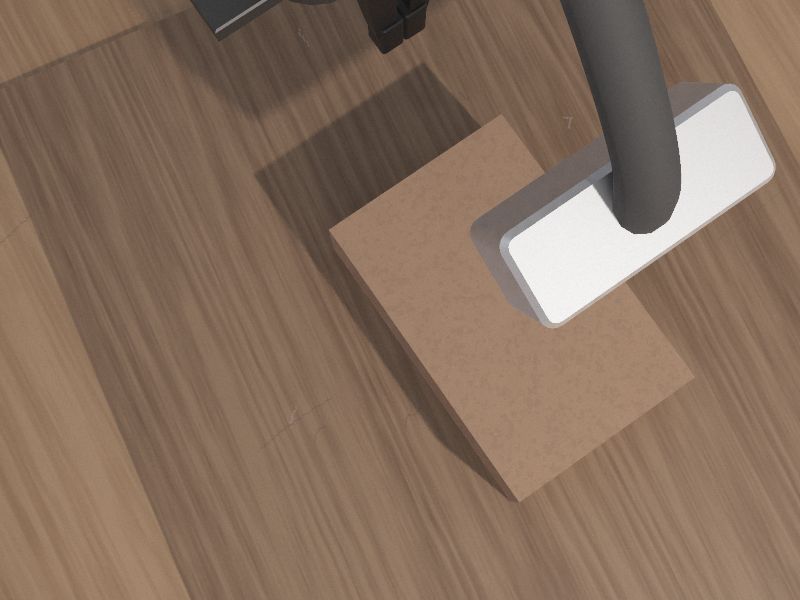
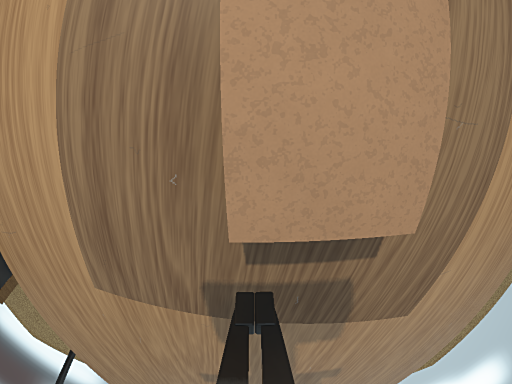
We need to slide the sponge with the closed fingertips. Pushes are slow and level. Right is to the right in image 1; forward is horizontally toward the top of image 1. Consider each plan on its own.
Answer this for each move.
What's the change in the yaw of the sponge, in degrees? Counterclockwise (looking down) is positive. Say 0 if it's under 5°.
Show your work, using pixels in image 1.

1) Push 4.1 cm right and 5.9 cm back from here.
Center of mass: [505, 309]
Path: [396, 30] to [534, 219]
Looking along the push, its line passes 2.3 cm left of the center of mass.
Pushing on the left turns it clockwise.
Answer: -13

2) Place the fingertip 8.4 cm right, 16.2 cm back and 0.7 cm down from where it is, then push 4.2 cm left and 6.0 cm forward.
Center of mass: [505, 309]
Path: [687, 571] to [538, 362]
The line of the push goes through the center of mass.
That leaves almost no lever to turn it.
Answer: 0

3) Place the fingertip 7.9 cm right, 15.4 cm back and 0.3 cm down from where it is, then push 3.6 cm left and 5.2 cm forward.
Center of mass: [505, 309]
Path: [674, 546] to [543, 363]
The line of the push goes through the center of mass.
That leaves almost no lever to turn it.
Answer: 0
